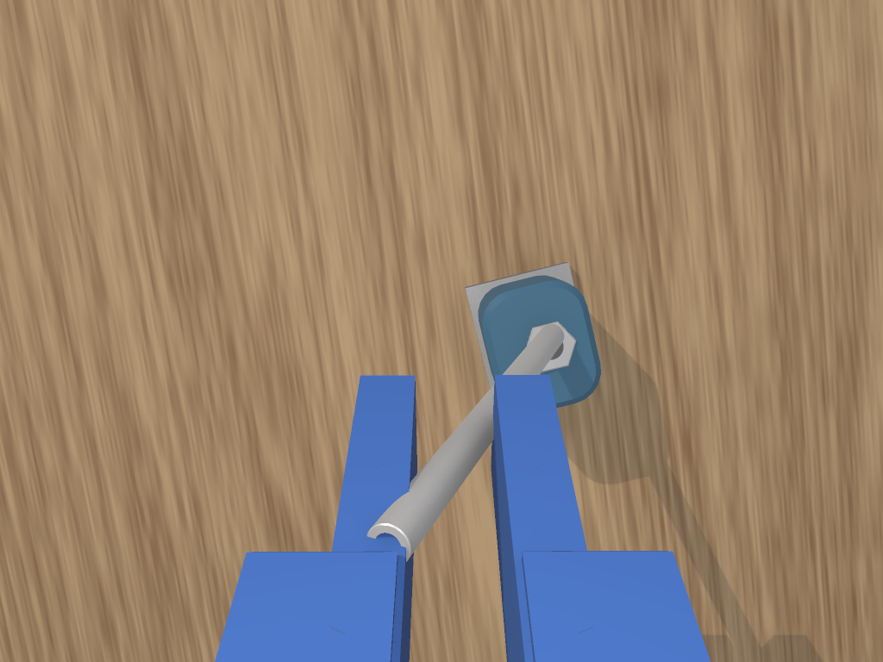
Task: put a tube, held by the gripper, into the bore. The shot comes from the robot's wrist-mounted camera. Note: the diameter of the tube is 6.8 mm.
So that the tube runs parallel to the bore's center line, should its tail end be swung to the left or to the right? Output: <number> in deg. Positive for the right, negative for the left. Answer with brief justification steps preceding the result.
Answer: Tip at (552, 335)
50 mm back along its center line: (504, 396)
If it were straight, that would be at (586, 368)
The difference has a component of 78.9 px to the left
At about 4.72 px/mm, that's 78.9 / 4.72 = 16.7 mm
Its tail end leans asin(16.7 / 50) = 20° that way, so its tip points to the right
So: 20

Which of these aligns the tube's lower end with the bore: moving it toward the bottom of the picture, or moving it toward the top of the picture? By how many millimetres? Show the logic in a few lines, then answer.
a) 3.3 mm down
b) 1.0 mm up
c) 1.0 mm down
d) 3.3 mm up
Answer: Tip at (552, 335), bore at (550, 347)
Gap along the axis ≈ 1.4 mm
Pushed straight in, it lands at (551, 335)
Its miss has a component of 11.9 px toward the top of the picture
Scale that way ≈ 3.58 px/mm
Offset = 11.9 / 3.58 = 3.3 mm
So: a

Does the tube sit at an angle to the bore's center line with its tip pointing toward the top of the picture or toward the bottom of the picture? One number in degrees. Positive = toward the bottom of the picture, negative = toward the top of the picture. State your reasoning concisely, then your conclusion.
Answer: Tip at (552, 335)
50 mm back along its center line: (504, 396)
If it were straight, that would be at (586, 368)
The difference has a component of 30.9 px toward the bottom of the picture
At about 4.65 px/mm, that's 30.9 / 4.65 = 6.6 mm
Its tail end leans asin(6.6 / 50) = 8° that way, so its tip points toward the top of the picture
So: -8

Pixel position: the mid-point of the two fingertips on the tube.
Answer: (454, 421)

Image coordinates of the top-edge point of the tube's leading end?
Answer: (551, 323)

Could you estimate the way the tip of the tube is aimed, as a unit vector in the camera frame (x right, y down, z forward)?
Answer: [0.33, -0.25, 0.91]

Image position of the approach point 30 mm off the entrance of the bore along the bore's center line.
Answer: (568, 366)
